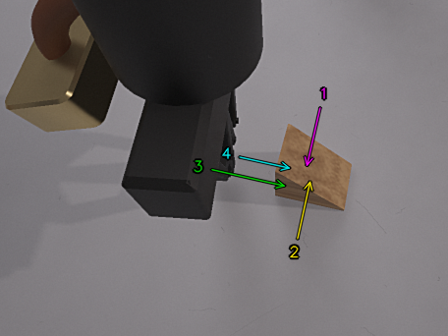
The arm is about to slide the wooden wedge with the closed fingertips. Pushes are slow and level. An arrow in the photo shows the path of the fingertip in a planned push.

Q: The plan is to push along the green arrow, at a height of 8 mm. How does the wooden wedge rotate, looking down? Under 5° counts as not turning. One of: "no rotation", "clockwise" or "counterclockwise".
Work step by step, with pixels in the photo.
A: The push goes from (211, 169) to (284, 185).
In the photo, it goes mostly right.
The center of mass is at (305, 170).
The push's line passes below the center of mass.
Pushing right, below the center of mass, turns it counterclockwise.
Answer: counterclockwise
